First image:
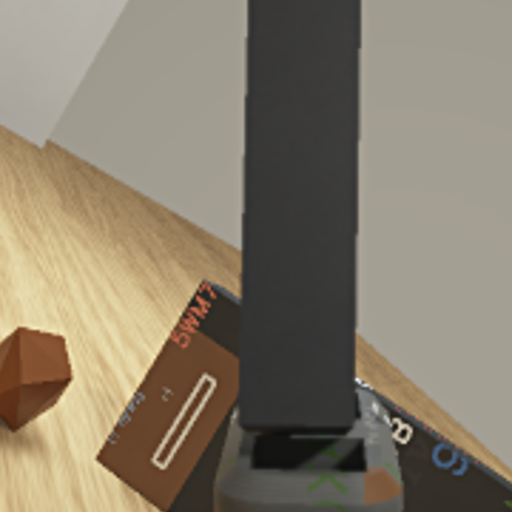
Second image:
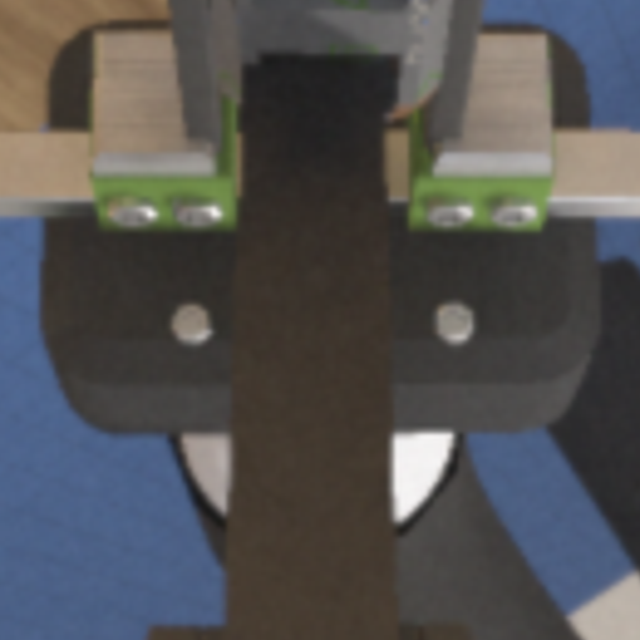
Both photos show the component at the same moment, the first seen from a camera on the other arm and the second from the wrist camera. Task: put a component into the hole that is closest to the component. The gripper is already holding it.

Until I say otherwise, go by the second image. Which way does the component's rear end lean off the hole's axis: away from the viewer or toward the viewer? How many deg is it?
toward, 19°
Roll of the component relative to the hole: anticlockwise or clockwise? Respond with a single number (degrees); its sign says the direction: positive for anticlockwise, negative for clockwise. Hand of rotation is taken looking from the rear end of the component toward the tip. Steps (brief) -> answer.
Across its tip, its midline runs from (250, 107) to (376, 109)
Matched to the hole, that would run from (250, 107) to (376, 109)
So it's rolled about 0°
So: 0
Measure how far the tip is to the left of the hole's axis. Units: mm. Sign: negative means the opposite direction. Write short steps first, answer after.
Tip at (313, 108), hole at (329, 84)
Gap along the axis ≈ 2.4 mm
Pushed straight in, it lands at (313, 85)
Its miss has a component of 15.9 px to the left
Scale that way ≈ 10.64 px/mm
Offset = 15.9 / 10.64 = 1.5 mm
So: 1.5
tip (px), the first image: (296, 433)
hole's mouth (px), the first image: (309, 452)
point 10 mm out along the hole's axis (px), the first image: (311, 369)
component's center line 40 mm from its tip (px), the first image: (303, 97)
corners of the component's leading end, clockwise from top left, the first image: (243, 430), (349, 432), (346, 435), (248, 434)
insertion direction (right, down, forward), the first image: [-0.05, 0.97, 0.23]
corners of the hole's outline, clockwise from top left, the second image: (257, 52), (402, 53), (396, 113), (260, 113)
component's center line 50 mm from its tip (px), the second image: (311, 569)
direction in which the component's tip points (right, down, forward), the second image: [-0.03, -0.80, 0.60]
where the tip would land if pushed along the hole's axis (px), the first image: (296, 452)
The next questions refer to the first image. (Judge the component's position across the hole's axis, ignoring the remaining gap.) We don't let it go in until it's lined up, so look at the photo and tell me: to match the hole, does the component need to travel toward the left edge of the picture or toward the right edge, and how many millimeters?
Toward the right edge, 1.5 mm
